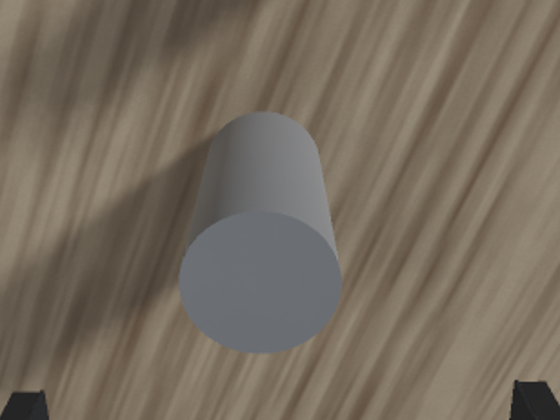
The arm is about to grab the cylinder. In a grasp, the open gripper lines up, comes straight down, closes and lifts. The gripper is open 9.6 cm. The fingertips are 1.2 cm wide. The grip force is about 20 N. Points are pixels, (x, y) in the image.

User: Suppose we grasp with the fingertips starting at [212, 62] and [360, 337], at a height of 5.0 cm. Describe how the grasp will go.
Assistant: It's held firmly, and lifts cleanly.
